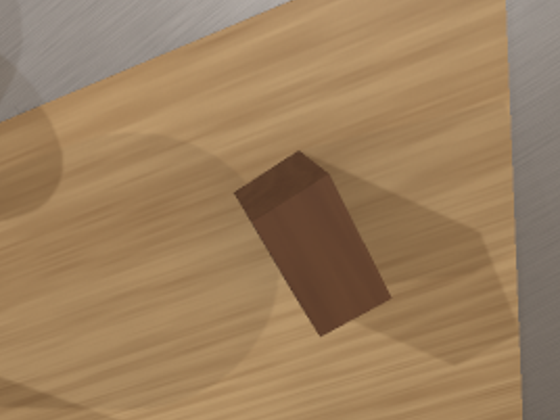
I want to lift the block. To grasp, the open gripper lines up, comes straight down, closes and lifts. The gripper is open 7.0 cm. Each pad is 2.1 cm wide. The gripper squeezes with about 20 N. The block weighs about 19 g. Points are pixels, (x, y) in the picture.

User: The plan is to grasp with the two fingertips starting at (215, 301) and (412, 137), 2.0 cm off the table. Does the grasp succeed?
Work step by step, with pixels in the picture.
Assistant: Way in: clear.
The fingers overlap it by 1.2 cm from their tips.
Width at the pads: 2.6 cm
Once gripped, the pads press on it head-on.
Weight: about 19 g
Center of mass: (309, 243), 0.7 cm horizontally from the middle of where it's gripped
The pads can hold that.
Answer: Yes
